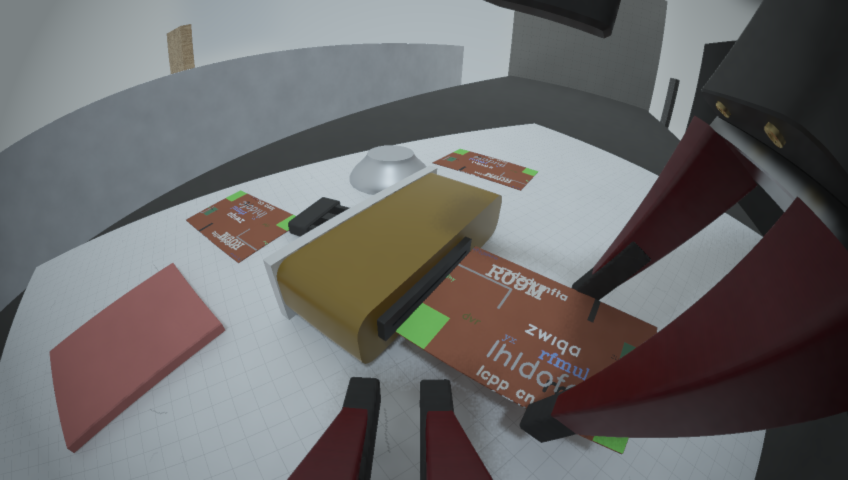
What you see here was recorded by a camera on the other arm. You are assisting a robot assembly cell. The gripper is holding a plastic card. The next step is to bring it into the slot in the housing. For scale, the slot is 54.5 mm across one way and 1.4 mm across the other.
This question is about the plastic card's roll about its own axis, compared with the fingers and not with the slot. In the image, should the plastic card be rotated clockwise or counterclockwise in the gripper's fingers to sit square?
clockwise

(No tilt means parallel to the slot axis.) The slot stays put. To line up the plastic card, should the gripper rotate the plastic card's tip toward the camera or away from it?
Rotate the tip 2° toward the camera.

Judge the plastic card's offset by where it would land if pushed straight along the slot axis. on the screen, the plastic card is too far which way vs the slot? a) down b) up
b

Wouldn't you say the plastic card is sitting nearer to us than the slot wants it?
Yes

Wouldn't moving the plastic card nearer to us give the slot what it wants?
No

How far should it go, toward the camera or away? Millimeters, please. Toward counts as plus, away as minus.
-3 mm

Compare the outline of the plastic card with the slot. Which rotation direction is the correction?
Clockwise

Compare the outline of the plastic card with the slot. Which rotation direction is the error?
Counterclockwise

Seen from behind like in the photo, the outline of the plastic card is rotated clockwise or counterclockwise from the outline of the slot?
counterclockwise
